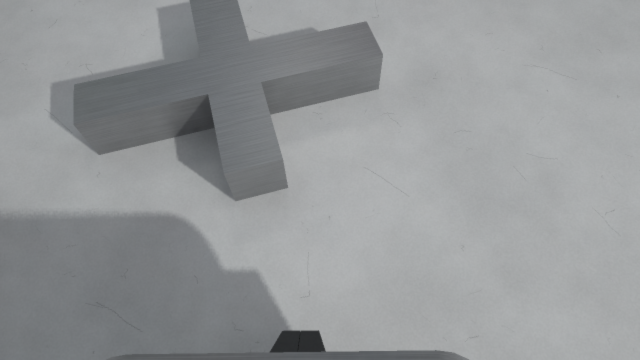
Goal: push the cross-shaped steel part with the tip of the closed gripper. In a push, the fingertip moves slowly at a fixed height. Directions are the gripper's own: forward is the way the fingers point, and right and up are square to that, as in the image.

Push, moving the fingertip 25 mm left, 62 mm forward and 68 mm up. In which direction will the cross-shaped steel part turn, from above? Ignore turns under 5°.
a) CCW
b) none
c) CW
b

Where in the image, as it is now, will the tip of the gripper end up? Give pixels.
(245, 116)

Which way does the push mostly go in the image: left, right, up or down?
up

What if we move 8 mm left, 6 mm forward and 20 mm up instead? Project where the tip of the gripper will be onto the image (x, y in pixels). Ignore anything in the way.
(275, 272)

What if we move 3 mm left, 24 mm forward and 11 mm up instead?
(296, 274)

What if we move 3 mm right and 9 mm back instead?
(310, 352)
